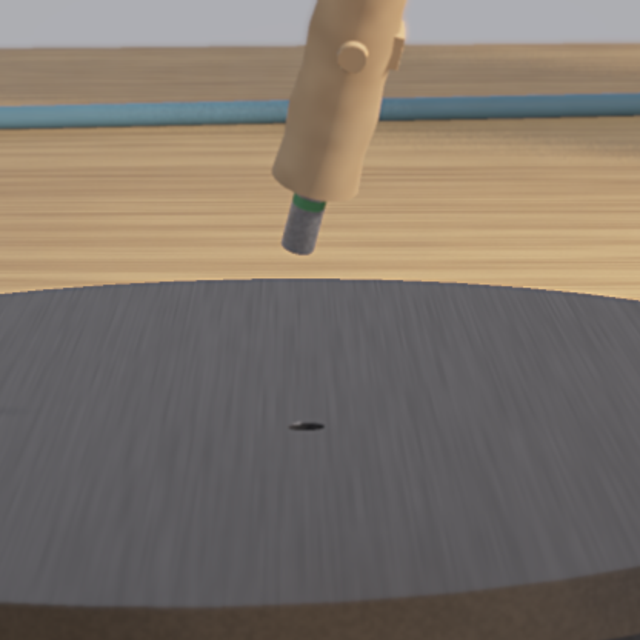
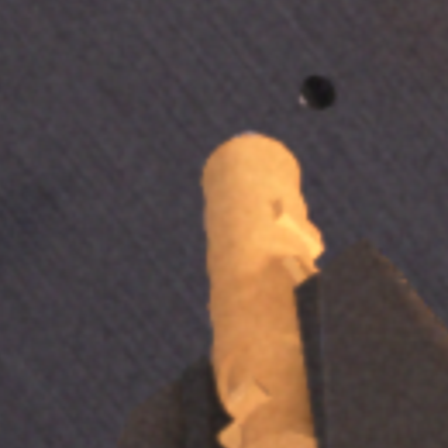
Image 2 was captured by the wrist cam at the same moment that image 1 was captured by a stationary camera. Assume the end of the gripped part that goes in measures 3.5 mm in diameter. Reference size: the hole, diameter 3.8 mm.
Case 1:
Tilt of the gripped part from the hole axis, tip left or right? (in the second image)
Left
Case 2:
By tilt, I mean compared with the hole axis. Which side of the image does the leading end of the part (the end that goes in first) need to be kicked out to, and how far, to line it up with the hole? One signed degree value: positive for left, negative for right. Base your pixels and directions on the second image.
-22°
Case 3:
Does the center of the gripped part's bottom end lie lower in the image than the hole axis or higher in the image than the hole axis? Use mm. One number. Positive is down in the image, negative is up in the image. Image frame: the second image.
0
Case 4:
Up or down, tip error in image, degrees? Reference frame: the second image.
Up 3°
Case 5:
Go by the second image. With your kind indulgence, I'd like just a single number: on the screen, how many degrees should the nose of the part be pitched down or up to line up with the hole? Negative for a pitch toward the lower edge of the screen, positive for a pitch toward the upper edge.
-3°
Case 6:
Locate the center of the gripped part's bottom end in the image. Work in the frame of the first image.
(297, 247)
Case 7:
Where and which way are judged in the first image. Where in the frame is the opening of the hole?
(306, 426)
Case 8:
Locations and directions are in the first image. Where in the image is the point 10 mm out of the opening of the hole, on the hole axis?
(304, 332)
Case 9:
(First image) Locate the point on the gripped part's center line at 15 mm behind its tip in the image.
(331, 116)
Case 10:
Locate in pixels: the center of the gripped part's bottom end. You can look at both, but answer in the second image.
(247, 147)
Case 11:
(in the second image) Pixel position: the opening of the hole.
(317, 93)
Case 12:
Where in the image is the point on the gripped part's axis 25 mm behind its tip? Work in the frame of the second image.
(261, 266)
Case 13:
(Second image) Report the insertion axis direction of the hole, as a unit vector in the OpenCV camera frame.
[0.35, -0.22, 0.91]
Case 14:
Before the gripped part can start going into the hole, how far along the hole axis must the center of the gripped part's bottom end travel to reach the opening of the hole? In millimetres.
19 mm
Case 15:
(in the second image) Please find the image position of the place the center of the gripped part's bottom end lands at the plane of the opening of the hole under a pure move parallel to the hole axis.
(307, 88)
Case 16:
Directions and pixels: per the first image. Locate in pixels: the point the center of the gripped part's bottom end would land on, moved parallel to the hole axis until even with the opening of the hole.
(300, 424)
